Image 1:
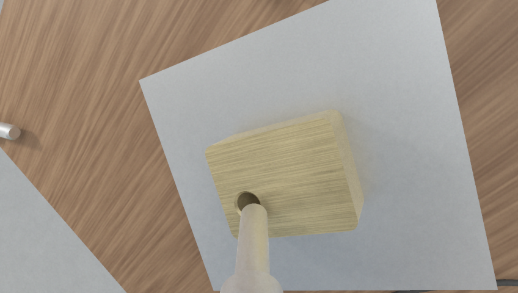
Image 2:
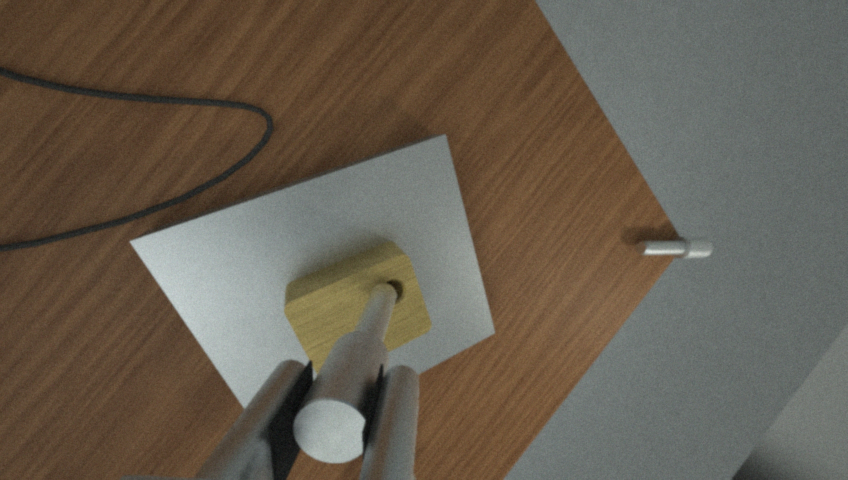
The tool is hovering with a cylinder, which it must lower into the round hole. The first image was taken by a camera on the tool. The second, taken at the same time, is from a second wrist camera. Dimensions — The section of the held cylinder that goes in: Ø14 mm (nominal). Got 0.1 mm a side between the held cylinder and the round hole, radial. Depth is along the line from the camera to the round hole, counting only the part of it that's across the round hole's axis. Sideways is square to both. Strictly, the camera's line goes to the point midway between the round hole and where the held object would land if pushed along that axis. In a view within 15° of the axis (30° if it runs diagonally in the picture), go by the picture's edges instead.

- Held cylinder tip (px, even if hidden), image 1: (254, 213)
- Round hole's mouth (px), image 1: (247, 205)
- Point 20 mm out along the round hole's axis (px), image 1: (230, 222)
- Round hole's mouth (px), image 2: (392, 292)
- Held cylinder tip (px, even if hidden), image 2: (384, 293)
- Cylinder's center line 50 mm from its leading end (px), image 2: (365, 344)
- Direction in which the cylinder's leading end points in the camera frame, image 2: [0.03, -0.24, 0.97]
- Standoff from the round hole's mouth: 4 mm
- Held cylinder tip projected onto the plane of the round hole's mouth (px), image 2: (382, 290)
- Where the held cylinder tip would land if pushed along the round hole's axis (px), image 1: (256, 210)
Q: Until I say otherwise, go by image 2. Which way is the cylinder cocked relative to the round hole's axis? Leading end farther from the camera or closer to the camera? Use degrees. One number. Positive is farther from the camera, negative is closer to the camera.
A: 13
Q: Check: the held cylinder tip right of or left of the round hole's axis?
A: Left
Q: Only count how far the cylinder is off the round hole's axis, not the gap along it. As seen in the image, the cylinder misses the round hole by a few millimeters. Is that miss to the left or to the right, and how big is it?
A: To the left, 4 mm
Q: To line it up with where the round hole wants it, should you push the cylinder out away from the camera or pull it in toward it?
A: Push out
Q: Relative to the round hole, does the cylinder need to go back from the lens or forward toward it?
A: Back from the lens, 4 mm.
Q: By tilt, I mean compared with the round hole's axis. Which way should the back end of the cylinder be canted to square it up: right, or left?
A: It should be canted right.
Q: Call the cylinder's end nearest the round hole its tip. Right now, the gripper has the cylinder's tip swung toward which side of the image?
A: Right
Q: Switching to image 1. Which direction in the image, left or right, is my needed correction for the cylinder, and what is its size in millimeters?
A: Left, 5 mm
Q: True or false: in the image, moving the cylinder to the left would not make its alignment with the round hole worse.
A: True
